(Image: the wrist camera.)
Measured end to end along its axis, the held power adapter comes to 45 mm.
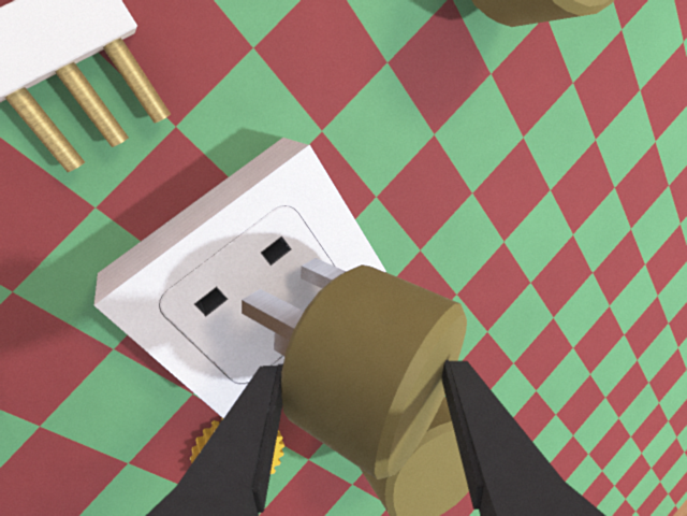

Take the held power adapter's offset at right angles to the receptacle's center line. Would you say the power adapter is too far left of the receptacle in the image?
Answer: No

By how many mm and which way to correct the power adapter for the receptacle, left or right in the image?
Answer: 1.7 mm left

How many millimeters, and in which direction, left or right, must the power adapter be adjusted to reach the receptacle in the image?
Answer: 1.7 mm, left

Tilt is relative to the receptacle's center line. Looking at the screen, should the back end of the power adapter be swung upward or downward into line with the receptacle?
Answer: upward

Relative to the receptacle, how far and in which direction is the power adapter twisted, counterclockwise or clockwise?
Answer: It's twisted 31° clockwise.

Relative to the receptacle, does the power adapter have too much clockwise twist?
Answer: Yes.

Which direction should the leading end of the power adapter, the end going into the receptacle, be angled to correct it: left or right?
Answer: right

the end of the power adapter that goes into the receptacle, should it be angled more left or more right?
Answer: right

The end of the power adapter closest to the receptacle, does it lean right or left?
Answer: It leans left.
